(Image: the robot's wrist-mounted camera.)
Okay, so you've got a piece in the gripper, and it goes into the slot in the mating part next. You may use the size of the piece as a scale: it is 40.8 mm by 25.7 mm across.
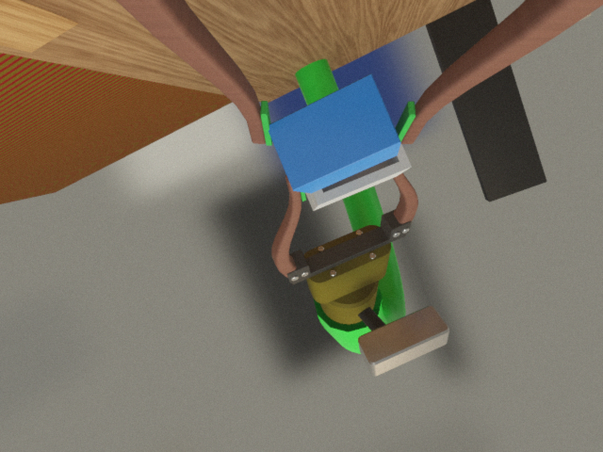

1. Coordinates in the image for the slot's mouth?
(351, 152)

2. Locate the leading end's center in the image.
(342, 148)

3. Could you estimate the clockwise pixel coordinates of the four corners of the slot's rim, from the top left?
(302, 143), (378, 113), (399, 161), (323, 192)

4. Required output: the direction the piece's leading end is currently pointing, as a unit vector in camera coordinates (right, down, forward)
[0.21, -0.06, 0.98]

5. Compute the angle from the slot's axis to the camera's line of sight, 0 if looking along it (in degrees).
19°

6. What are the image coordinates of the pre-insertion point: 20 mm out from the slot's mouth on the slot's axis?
(360, 140)

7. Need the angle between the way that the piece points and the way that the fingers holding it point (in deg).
21°

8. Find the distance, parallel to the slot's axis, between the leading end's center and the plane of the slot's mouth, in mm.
18.2 mm

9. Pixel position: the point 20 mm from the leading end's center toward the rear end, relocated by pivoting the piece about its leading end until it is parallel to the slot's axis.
(351, 133)

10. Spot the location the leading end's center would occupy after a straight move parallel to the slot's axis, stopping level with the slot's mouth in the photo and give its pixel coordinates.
(335, 158)

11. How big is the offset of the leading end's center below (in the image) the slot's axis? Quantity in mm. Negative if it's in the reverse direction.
+3.2

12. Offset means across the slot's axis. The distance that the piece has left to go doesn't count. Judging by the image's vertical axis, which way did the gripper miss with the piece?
Down

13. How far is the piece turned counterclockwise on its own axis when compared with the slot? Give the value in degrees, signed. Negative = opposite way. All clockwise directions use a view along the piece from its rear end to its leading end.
0

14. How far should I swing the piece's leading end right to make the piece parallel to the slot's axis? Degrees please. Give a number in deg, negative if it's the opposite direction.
-17

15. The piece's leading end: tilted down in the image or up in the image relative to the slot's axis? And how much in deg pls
up, 8°

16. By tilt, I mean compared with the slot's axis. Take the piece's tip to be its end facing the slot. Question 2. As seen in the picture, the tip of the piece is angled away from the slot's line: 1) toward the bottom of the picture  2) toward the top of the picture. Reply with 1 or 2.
2

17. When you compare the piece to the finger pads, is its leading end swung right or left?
right

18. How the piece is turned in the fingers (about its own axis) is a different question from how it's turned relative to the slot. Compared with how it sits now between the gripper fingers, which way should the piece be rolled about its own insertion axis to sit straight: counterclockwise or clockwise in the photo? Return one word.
clockwise
